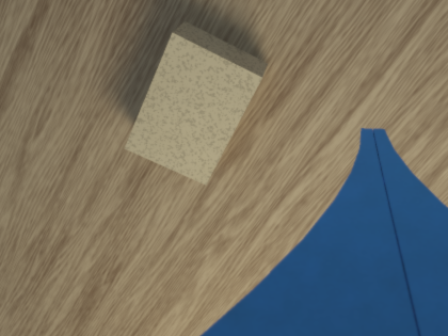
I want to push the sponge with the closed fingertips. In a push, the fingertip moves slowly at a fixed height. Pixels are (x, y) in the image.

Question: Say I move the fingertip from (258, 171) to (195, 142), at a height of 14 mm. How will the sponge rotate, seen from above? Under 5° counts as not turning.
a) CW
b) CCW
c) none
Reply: a
